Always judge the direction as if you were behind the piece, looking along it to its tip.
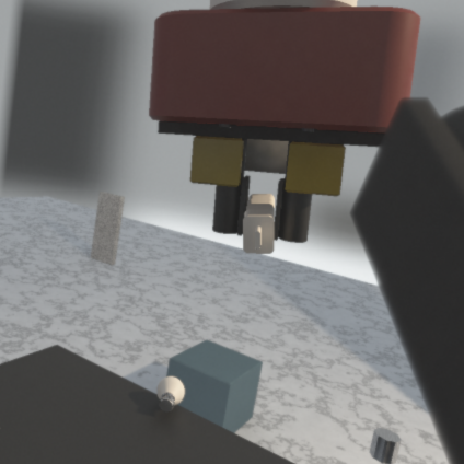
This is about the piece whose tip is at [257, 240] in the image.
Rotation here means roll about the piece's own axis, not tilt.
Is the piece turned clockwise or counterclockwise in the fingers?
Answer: clockwise
